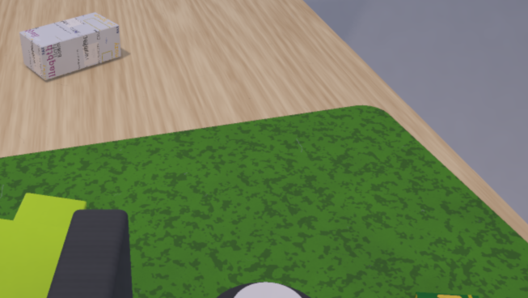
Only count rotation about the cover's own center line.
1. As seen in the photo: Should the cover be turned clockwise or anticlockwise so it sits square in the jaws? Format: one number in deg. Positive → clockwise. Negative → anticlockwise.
-10
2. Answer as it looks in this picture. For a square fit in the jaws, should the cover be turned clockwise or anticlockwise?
Anticlockwise
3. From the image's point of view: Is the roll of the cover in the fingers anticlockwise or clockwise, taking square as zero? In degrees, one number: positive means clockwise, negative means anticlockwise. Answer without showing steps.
10
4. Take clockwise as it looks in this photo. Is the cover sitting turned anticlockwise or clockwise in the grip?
Clockwise
